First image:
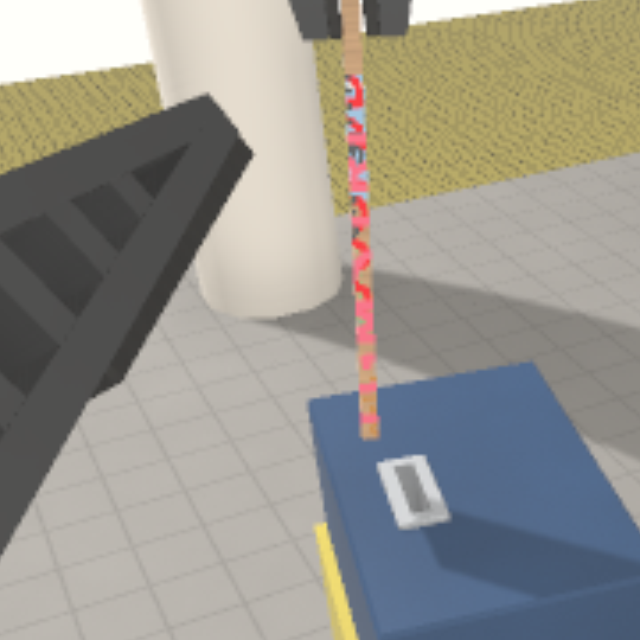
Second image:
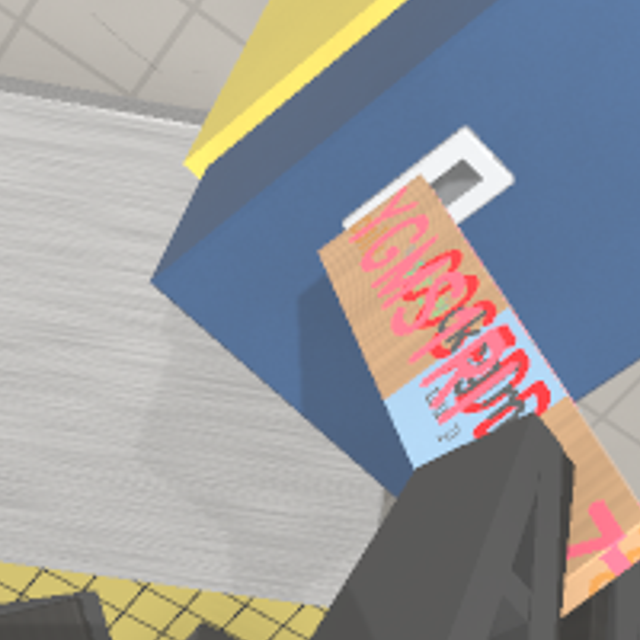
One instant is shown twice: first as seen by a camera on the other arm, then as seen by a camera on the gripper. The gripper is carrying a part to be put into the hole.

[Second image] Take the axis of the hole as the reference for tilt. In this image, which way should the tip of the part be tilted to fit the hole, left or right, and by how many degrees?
Right, 16 degrees
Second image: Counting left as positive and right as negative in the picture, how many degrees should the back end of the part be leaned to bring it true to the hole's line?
16°
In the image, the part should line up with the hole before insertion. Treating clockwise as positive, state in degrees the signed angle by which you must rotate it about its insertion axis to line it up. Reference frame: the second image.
-8°
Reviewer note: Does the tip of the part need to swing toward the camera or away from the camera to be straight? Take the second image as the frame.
The tip needs to swing 13° toward the camera.
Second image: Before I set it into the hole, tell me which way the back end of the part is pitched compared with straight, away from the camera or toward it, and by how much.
Toward the camera by 13°
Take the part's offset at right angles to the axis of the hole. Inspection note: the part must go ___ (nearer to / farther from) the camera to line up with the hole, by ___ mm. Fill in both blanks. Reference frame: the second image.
Farther from, 3.8 mm
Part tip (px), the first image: [369, 430]
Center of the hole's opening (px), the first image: [412, 487]
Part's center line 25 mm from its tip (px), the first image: [363, 296]
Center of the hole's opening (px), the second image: [426, 204]
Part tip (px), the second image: [376, 220]
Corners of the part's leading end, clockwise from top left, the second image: [317, 250], [420, 172], [434, 190], [332, 268]
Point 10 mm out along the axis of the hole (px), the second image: [417, 241]
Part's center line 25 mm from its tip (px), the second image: [418, 298]
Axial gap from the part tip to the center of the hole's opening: 14.6 mm
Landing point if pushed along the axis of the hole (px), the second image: [392, 167]
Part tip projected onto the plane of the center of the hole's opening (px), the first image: [377, 493]
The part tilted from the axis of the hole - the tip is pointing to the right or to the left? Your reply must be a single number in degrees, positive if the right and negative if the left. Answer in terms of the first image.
-4
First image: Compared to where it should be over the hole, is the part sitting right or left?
left
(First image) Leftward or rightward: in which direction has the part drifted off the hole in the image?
Leftward
